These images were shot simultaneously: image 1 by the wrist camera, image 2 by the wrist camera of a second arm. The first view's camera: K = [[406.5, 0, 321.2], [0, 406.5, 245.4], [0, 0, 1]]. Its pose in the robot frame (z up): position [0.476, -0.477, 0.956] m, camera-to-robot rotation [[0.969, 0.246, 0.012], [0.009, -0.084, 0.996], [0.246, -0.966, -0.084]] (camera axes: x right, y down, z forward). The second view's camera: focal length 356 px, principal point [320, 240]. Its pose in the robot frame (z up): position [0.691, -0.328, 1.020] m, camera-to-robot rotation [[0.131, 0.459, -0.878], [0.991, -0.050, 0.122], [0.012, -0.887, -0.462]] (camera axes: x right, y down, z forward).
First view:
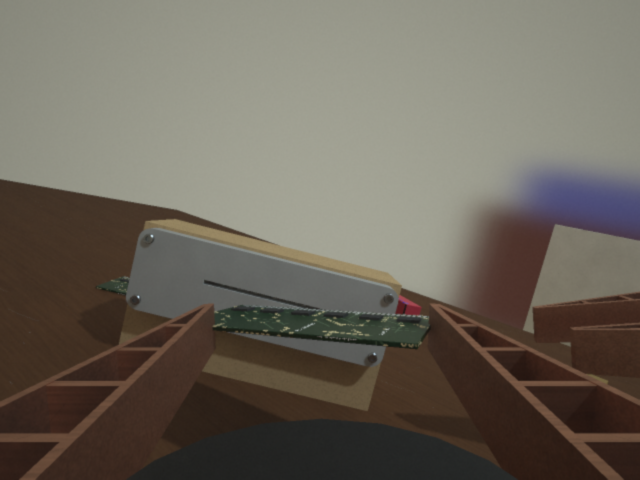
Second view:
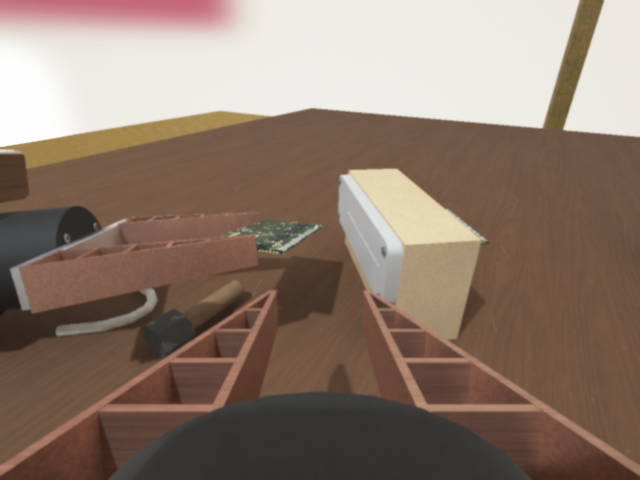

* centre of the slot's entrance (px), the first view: [284, 301]
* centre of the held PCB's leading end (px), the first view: [330, 311]
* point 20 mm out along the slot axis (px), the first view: [281, 311]
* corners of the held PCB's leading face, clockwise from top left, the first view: [246, 304], [430, 316], [430, 320], [246, 308]
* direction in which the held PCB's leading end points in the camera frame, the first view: [0.37, 0.00, 0.93]
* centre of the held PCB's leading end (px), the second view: [306, 237]
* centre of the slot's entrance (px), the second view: [360, 234]
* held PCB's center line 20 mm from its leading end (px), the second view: [277, 233]
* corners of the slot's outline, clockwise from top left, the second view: [348, 210], [377, 262], [377, 265], [348, 212]
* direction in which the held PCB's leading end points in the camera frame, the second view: [0.97, 0.11, -0.22]
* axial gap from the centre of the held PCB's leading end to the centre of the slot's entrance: 41.8 mm
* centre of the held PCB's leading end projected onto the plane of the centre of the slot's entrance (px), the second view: [369, 233]
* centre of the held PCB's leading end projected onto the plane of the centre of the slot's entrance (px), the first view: [327, 292]
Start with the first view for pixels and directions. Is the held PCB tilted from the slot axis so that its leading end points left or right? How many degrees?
22.4 degrees right
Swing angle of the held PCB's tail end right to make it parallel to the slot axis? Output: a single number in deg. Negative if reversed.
22.4
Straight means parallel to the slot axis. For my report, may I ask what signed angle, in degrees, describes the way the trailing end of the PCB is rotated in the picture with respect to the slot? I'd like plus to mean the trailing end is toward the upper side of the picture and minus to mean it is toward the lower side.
+4.5°
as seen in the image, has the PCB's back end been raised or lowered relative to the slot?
it's been raised.
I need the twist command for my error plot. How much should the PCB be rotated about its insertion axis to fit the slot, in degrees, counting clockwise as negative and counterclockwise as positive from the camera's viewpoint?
-15.4°
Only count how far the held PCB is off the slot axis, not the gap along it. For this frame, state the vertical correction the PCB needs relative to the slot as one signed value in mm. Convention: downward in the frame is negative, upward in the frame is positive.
-5.3 mm
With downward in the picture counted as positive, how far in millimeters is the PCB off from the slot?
-5.3 mm
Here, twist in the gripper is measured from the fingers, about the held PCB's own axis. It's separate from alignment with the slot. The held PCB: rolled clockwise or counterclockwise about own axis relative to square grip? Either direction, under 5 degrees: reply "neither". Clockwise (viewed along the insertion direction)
neither
